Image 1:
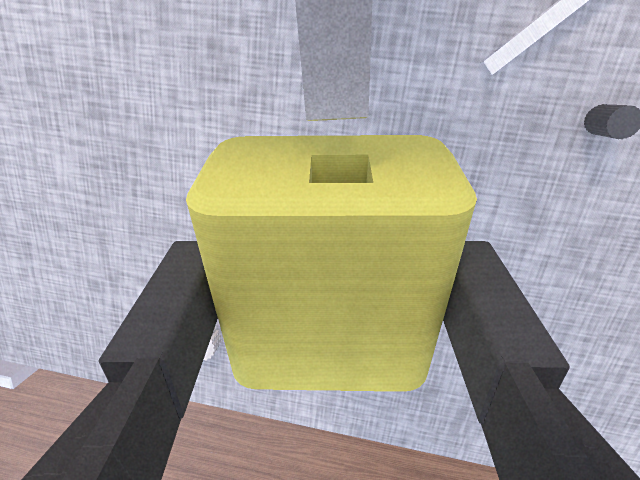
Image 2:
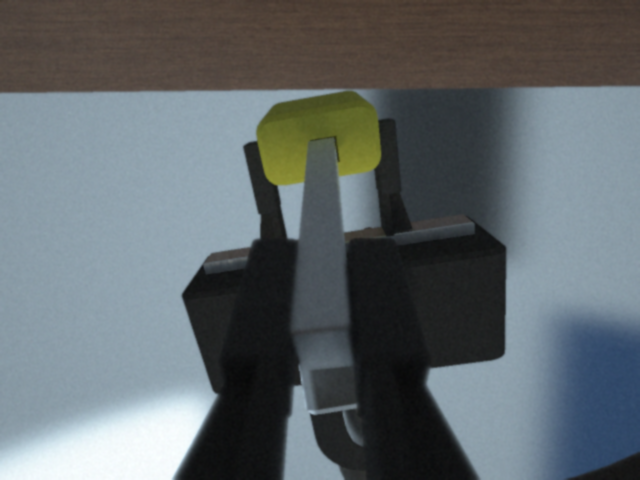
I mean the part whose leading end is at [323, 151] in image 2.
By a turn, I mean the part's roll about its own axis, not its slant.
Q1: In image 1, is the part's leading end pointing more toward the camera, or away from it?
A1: Away
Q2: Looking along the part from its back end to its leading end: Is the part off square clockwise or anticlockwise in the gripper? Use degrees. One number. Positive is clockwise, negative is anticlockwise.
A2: -9
